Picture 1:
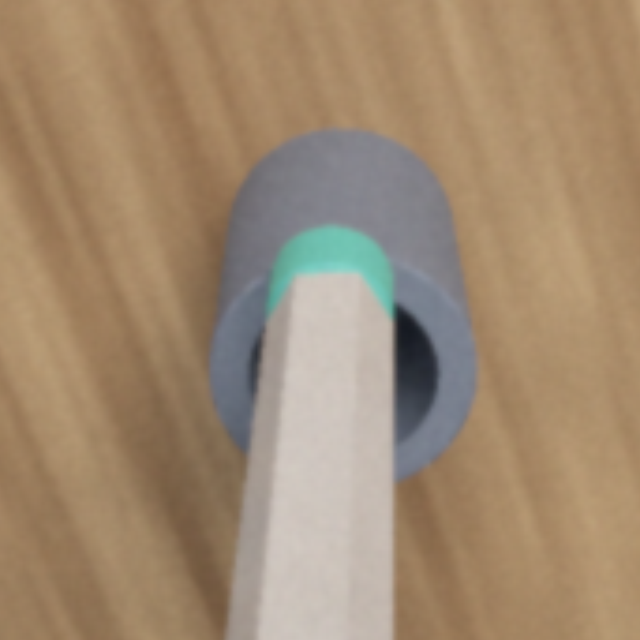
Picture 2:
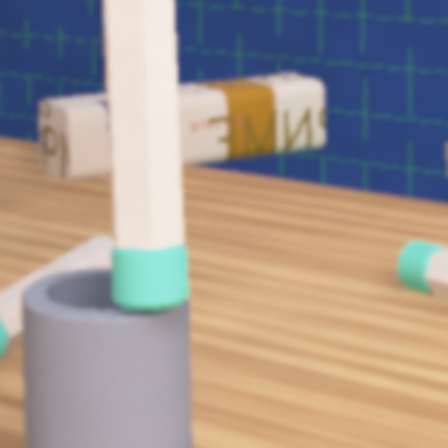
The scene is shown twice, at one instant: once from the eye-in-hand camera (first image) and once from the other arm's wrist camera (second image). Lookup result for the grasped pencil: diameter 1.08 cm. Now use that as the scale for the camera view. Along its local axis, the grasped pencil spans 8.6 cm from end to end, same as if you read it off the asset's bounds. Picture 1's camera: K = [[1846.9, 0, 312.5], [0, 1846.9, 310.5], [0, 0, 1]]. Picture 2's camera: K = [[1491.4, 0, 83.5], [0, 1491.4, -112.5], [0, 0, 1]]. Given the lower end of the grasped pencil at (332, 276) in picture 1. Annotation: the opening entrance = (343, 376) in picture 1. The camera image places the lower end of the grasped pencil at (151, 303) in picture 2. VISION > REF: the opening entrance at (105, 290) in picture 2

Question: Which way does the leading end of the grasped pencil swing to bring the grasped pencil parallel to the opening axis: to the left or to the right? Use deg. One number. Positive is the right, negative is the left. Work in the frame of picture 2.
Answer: -1

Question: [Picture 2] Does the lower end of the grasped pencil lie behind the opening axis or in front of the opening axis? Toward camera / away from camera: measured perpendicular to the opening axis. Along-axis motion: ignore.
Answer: In front
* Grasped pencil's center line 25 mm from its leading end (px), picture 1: (322, 424)
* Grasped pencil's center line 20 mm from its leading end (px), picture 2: (144, 161)
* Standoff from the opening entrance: 0.5 mm
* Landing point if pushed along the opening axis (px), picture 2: (151, 307)
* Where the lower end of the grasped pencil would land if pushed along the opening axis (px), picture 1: (332, 274)

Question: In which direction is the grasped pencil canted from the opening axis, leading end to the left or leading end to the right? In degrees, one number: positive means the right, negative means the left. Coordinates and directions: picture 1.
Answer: 2

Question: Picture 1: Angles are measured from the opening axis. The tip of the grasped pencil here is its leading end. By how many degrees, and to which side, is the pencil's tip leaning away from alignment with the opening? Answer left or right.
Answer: 2 degrees, right
